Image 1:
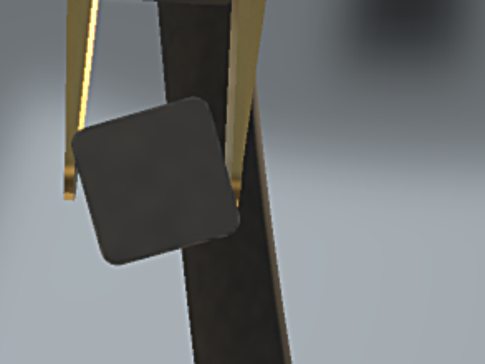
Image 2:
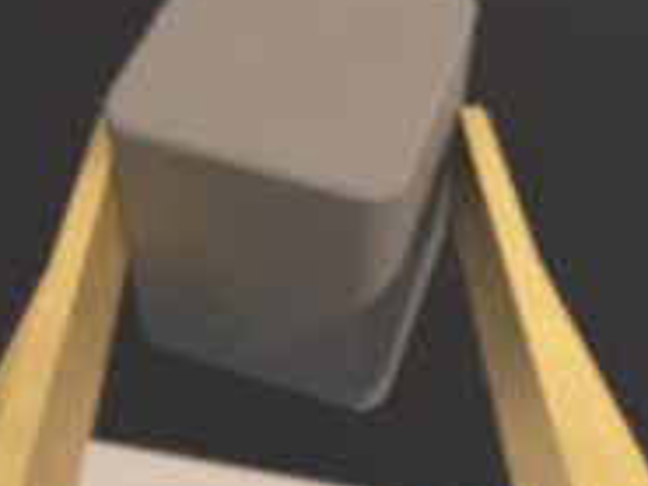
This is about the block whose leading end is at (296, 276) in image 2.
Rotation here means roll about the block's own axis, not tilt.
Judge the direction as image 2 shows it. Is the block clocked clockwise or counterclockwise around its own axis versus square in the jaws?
Clockwise
